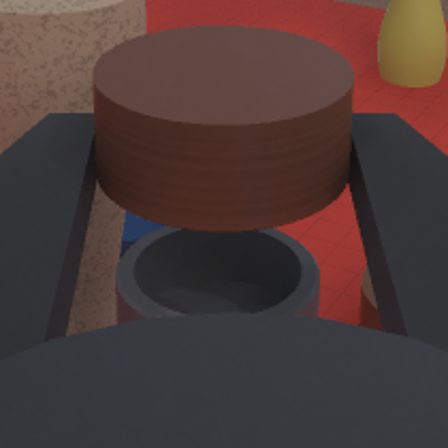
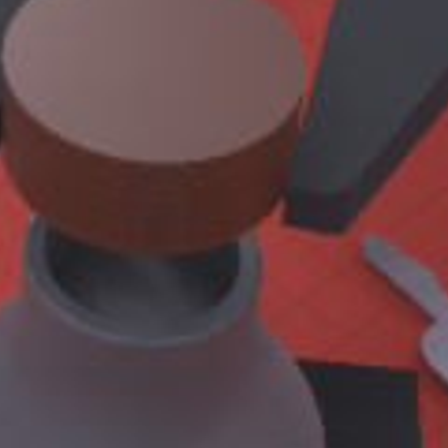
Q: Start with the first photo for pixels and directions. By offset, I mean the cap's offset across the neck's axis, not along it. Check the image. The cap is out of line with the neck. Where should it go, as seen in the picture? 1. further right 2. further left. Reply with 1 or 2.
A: 2
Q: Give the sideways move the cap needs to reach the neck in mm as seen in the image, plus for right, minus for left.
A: -0.6 mm
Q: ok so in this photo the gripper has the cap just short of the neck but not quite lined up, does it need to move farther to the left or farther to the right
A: farther to the left
